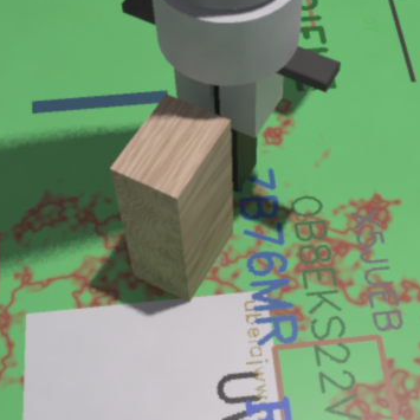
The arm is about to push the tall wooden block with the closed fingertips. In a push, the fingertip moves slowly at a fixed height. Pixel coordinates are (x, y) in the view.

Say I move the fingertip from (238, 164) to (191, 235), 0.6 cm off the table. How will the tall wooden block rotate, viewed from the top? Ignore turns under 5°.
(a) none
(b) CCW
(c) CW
a
